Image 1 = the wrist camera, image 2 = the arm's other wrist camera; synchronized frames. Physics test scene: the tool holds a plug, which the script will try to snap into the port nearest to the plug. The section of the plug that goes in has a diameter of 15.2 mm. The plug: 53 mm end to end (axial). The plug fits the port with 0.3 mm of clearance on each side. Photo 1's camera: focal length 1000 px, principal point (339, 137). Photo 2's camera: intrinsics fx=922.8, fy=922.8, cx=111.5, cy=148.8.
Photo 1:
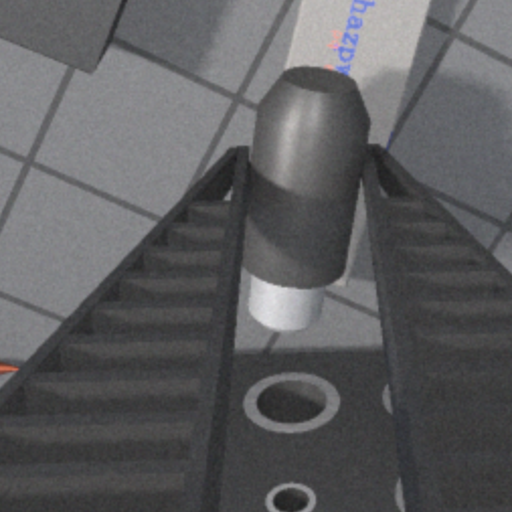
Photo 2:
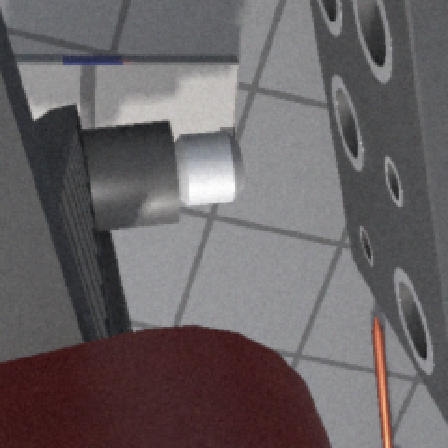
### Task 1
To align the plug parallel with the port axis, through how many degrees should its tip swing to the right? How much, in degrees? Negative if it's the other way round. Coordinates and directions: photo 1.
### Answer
9
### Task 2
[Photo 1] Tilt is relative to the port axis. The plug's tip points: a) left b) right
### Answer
a
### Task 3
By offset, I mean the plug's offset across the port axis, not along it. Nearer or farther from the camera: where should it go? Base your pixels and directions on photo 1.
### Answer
farther
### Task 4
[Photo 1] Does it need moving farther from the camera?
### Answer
Yes.
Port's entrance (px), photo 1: (291, 401)
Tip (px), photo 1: (283, 318)
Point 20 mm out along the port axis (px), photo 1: (289, 324)
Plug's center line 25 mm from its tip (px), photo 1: (299, 212)
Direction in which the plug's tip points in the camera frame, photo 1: [-0.15, 0.91, 0.38]
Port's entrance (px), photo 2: (347, 122)
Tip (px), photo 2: (238, 164)
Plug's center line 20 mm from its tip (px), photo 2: (145, 174)
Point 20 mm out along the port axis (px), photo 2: (256, 144)
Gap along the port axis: 25.0 mm
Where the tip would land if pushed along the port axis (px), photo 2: (355, 136)
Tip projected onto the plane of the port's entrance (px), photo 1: (286, 416)
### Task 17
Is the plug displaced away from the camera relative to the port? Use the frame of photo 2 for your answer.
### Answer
No
